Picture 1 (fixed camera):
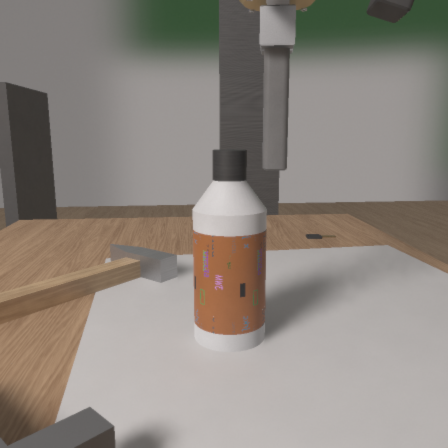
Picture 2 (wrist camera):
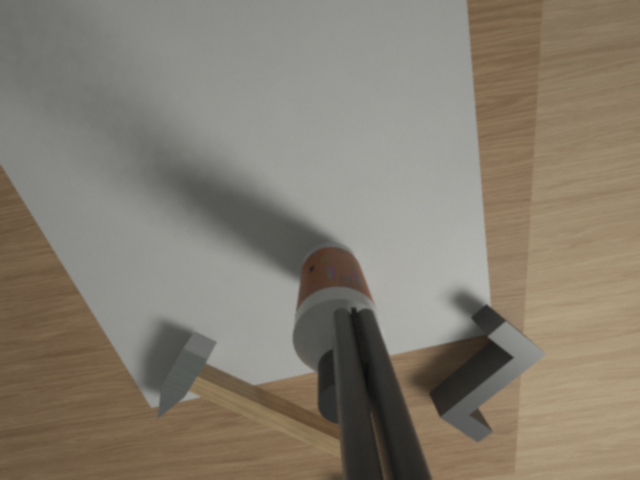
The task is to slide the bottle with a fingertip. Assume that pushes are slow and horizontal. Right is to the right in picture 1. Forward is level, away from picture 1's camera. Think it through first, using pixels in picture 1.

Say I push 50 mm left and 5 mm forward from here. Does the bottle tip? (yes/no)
Center of mass: (229, 262)
Path: (274, 169) to (212, 168)
The push is 147 mm up, and the edge of the base is 31 mm past the center of mass.
Tipping takes table friction over about 0.2, and most tables have more.
Answer: yes
